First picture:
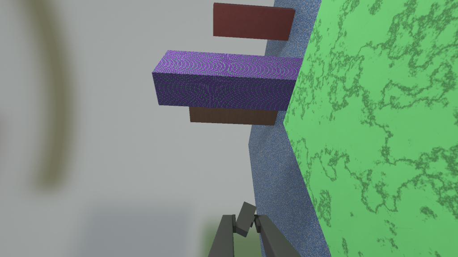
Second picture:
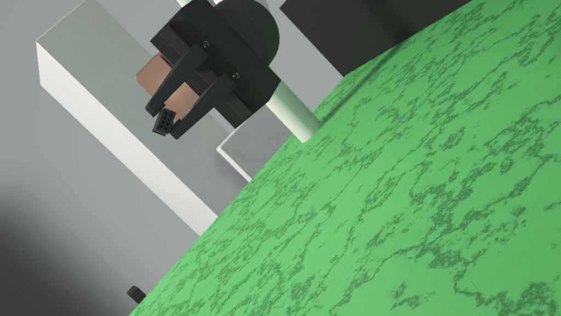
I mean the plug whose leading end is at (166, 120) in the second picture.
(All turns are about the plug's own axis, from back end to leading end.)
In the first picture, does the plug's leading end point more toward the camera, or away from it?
away
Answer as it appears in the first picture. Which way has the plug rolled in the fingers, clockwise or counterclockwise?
clockwise
